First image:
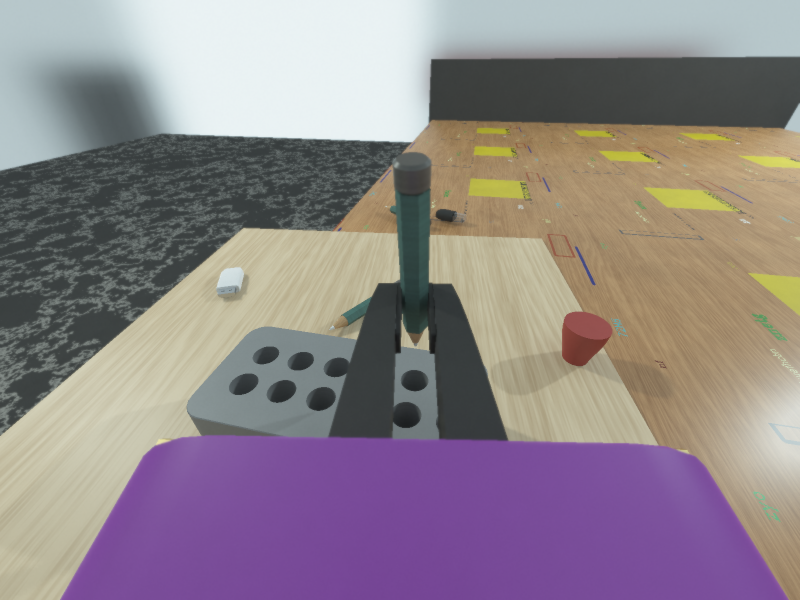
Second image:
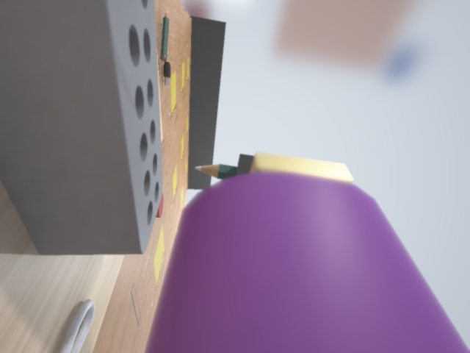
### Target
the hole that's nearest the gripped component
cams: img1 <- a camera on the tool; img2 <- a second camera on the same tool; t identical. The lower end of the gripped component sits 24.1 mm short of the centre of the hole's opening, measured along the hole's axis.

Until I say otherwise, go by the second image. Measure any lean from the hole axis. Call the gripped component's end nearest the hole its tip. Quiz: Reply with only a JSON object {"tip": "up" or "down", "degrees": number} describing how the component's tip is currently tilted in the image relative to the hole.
{"tip": "up", "degrees": 5.4}
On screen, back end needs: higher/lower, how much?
Higher, 5.4°
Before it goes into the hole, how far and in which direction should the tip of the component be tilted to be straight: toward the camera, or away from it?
9.4° toward the camera
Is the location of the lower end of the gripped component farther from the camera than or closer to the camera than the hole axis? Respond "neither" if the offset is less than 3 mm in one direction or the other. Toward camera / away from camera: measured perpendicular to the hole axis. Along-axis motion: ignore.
neither
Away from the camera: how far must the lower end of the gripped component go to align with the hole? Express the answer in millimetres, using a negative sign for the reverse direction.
0.6
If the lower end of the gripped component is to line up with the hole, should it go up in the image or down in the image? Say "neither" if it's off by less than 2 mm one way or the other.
neither
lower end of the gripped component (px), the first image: (415, 345)
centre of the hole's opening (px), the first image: (414, 380)
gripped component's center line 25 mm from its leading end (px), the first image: (414, 308)
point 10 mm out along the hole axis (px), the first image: (414, 366)
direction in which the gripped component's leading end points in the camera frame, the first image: [0.05, 0.69, 0.72]
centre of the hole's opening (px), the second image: (155, 164)
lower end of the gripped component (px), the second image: (195, 167)
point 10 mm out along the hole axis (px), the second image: (172, 165)
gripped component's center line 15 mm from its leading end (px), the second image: (219, 171)
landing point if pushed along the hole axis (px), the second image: (154, 165)
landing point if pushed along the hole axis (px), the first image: (414, 381)
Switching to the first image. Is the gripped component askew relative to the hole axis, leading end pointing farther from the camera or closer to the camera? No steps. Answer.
farther
